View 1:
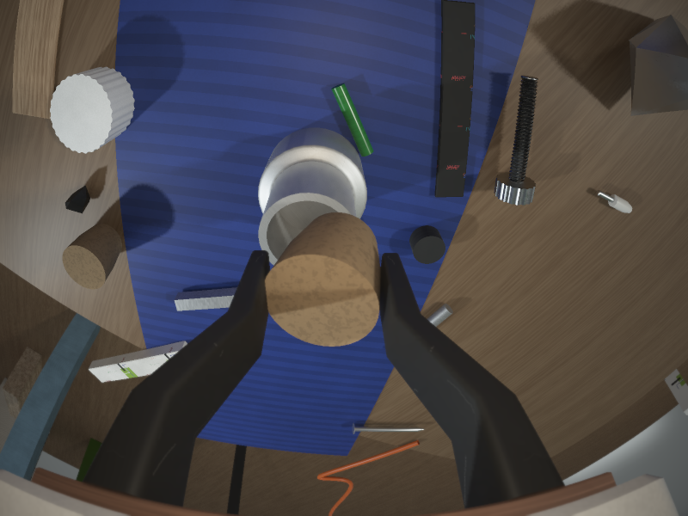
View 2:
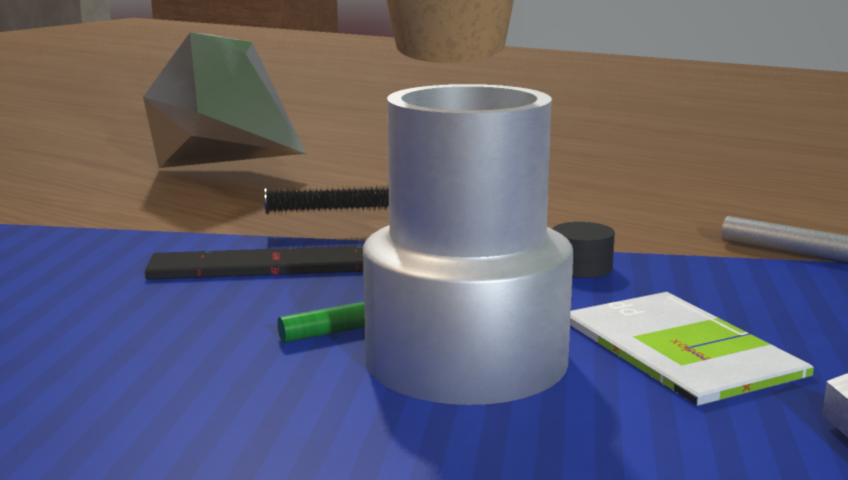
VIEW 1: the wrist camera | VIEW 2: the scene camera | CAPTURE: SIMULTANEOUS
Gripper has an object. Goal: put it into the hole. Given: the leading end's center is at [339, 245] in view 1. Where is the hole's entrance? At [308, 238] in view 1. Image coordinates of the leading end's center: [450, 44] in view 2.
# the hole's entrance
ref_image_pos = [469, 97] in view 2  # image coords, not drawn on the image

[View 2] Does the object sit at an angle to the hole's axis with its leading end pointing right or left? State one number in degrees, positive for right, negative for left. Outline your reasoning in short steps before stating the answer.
Leading end at [450, 44]
10 mm back along its center line: [450, 4]
If it were straight, that would be at [450, 3]
The difference has a component of 0.4 px left
At about 4.09 px/mm, that's 0.4 / 4.09 = 0.1 mm
Its tail end leans asin(0.1 / 10) = 1° that way, so its leading end points right
=> +1
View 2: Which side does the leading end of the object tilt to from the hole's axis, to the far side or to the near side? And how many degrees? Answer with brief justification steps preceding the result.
If it were straight, the object would be seen about 83° from end-on
It's seen about 71° from end-on
Its tail end leans 83 - 71 = 12° to the near side, so its leading end points to the far side
=> Far side, 12°
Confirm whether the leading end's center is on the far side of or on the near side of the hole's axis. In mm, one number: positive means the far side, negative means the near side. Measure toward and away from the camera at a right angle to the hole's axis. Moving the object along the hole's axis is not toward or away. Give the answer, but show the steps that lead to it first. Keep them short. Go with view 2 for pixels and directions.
View 2: leading end at [450, 44], hole at [469, 97]
View 1: leading end at [339, 245], hole at [308, 238]
Let g be the gap along the axis, d the offset away from view 2's camera, and s the offset to the right in view 2
s ≈ -4.6 mm
In view 2 it looks 13.0 mm out along the axis: 0.98 g + 0.17 d = 13.0
In view 1 it looks 11.6 mm across the axis (right is positive): 1.0 d + 0.05 s = 11.6
Solving: g = 11.2 mm, d = 11.8 mm
=> +11.8
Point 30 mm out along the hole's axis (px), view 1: [303, 287]
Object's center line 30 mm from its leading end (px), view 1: [321, 298]
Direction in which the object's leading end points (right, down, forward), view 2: [0.02, 0.87, 0.50]
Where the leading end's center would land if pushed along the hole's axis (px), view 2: [450, 89]
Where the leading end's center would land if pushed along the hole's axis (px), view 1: [339, 230]
